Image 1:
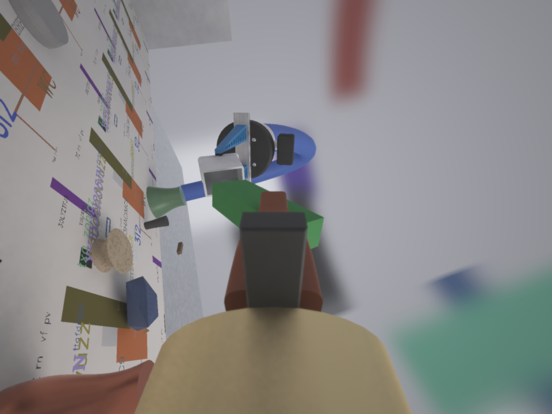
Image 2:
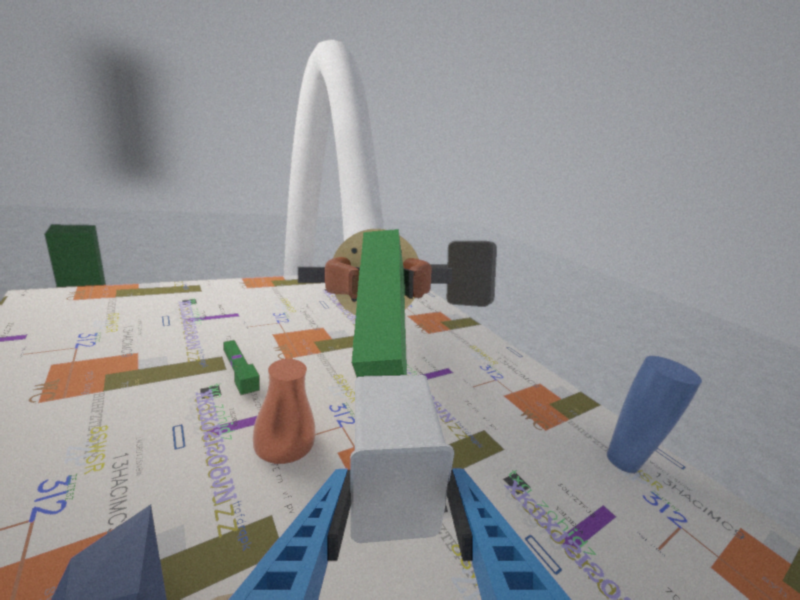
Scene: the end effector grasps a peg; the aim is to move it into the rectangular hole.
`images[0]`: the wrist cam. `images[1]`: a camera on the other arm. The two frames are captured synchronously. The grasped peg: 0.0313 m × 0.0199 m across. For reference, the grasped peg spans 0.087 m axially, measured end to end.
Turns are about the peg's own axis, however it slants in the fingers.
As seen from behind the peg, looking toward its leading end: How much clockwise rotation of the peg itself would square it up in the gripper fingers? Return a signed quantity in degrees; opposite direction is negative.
-11
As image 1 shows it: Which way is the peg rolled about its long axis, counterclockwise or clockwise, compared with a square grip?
Clockwise
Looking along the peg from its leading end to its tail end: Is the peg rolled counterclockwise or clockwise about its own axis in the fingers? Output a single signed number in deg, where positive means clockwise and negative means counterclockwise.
-11
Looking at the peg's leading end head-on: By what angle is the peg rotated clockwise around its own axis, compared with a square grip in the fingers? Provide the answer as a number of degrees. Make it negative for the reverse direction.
-11
